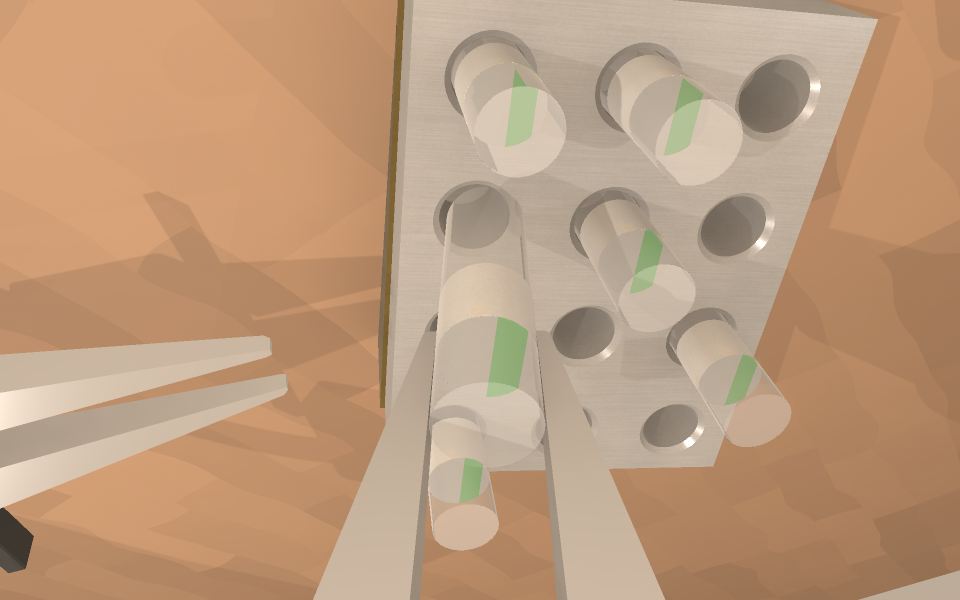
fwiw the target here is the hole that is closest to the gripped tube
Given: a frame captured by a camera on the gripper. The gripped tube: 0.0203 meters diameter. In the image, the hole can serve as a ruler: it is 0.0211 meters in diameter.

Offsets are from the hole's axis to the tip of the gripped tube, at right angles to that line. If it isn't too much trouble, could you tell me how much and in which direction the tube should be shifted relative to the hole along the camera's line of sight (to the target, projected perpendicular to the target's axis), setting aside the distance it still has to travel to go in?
10 mm away from the camera
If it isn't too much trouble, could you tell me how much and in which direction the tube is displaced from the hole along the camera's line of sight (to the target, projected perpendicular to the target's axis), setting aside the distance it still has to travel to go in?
10 mm toward the camera
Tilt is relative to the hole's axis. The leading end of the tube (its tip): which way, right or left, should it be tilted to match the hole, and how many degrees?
Left, 8°
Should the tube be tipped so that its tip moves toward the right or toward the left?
Its tip should move toward the left.
